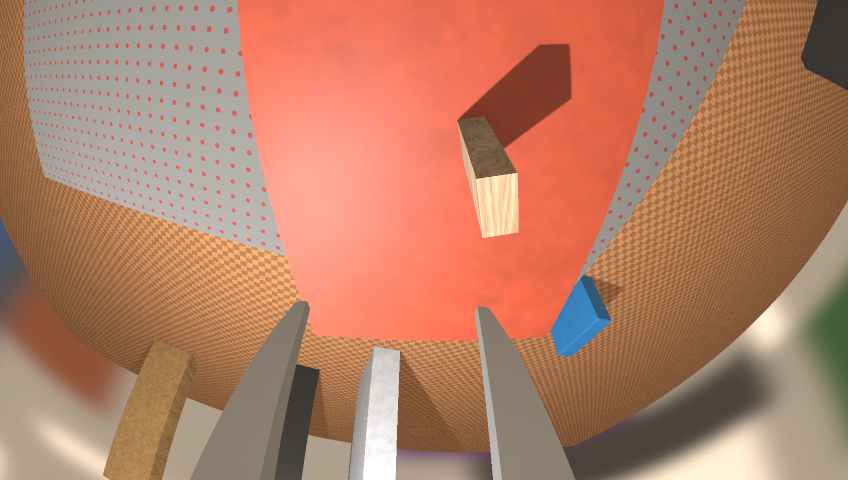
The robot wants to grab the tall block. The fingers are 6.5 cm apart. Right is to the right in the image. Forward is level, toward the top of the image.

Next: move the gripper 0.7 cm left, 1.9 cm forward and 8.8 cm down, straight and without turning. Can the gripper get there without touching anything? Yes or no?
Yes

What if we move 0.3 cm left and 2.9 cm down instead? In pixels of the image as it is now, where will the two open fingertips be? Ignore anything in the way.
[318, 254] and [461, 258]

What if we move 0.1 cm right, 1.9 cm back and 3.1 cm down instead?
[335, 280] and [466, 283]

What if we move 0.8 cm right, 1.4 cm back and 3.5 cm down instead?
[348, 267] and [479, 270]

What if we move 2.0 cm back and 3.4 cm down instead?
[334, 278] and [463, 281]

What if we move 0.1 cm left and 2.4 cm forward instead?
[288, 260] and [480, 265]

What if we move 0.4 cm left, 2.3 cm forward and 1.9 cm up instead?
[263, 302] and [479, 312]

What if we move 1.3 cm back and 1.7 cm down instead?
[324, 294] and [468, 298]

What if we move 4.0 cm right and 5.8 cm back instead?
[414, 375] and [533, 371]
